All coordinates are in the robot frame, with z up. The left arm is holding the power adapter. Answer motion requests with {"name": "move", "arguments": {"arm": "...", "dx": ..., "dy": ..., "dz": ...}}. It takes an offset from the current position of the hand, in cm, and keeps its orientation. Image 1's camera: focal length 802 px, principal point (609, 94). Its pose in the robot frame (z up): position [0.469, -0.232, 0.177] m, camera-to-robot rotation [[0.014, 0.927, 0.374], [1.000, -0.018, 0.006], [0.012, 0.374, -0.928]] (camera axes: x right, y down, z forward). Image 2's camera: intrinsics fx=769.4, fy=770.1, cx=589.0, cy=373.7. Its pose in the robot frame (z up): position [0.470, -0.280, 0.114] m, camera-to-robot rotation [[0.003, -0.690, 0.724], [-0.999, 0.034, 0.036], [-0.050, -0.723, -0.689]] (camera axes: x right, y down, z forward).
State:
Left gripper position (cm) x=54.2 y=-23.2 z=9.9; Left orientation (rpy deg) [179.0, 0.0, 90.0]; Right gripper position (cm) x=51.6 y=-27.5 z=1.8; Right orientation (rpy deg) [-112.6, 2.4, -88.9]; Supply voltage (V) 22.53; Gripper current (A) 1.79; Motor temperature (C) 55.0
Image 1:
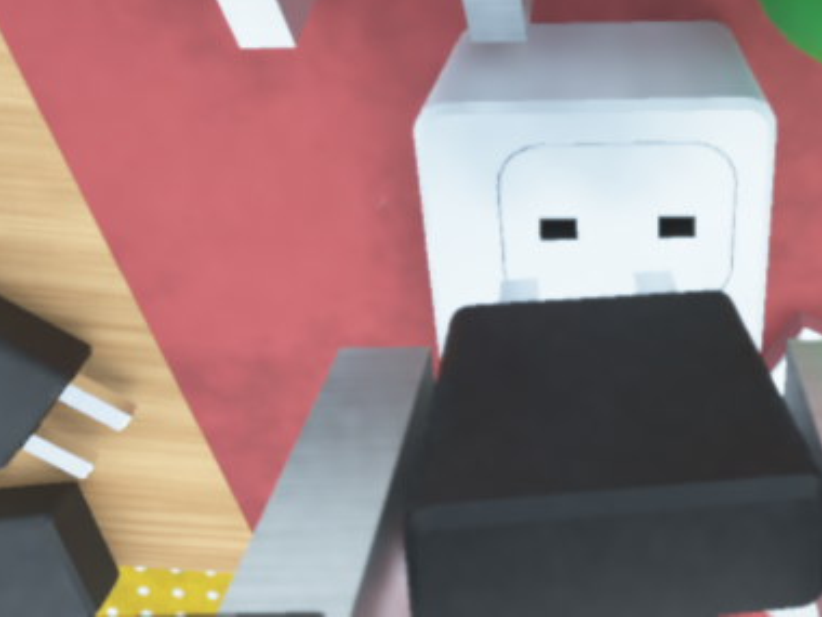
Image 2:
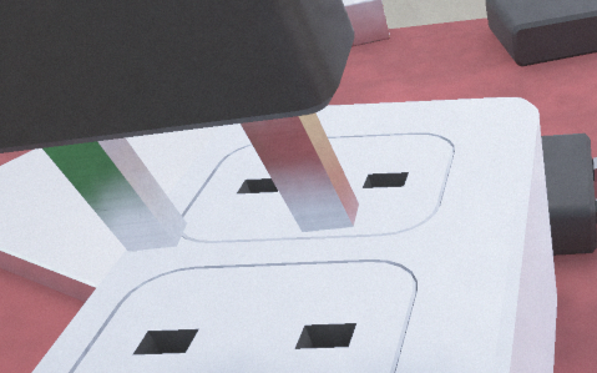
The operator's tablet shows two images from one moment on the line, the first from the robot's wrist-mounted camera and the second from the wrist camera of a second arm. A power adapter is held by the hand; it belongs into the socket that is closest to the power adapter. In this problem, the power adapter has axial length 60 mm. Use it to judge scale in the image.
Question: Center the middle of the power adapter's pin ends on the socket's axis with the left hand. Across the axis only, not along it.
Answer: {"name": "move", "arguments": {"arm": "left", "dx": -0.1, "dy": 0.6, "dz": 0.0}}
